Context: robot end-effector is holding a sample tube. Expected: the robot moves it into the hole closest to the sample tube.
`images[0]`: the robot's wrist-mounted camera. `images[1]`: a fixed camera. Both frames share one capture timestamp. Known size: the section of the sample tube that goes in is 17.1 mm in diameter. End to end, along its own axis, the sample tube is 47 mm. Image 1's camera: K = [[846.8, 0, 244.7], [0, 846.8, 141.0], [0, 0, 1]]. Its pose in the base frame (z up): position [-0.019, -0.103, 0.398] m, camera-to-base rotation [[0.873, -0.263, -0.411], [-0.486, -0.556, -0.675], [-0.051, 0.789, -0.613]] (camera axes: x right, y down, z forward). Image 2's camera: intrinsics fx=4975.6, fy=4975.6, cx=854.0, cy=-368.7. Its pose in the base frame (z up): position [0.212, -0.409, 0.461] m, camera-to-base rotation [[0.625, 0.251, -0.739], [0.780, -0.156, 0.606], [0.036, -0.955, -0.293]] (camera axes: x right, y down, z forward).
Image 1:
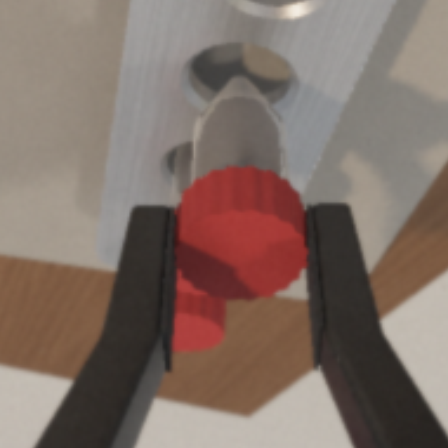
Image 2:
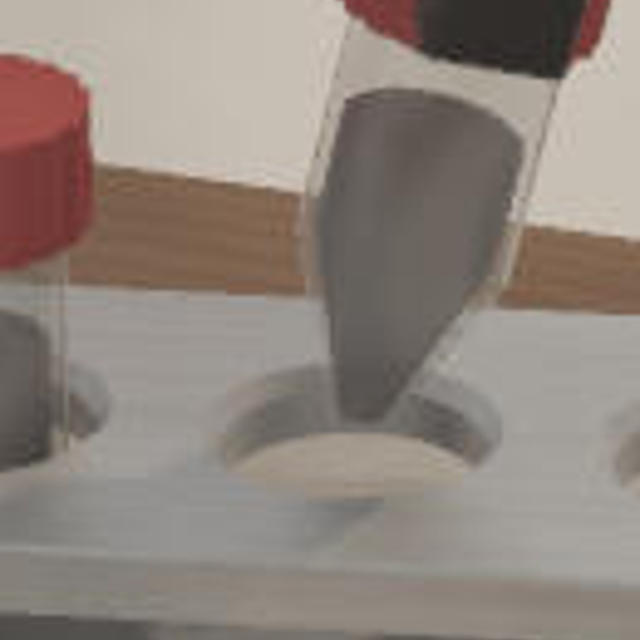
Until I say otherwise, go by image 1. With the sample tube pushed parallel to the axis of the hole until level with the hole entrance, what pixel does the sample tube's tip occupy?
(239,82)
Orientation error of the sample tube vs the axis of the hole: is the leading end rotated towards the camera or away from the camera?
away
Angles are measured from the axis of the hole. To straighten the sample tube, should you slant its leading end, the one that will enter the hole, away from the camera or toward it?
toward
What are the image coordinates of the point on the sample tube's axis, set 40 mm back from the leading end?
(241,228)
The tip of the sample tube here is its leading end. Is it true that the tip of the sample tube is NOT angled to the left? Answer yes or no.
no
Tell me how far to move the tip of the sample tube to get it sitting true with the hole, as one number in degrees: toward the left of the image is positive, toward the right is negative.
-3°
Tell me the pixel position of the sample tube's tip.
(239,84)
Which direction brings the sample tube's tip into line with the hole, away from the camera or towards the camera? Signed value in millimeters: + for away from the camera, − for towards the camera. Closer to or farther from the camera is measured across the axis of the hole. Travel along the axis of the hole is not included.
0.5
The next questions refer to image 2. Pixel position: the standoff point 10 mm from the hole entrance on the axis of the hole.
(352,312)
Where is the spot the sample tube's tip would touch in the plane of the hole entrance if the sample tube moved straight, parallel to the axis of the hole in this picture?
(358,428)
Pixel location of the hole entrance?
(351,428)
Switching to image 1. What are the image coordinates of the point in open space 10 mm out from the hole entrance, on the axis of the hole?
(236,122)
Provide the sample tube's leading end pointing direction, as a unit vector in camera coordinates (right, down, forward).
[-0.01, -0.64, 0.77]
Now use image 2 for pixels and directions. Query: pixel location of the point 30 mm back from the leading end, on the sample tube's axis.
(446,83)
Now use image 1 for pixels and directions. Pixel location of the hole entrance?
(239,84)
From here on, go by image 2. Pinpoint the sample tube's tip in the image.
(358,421)
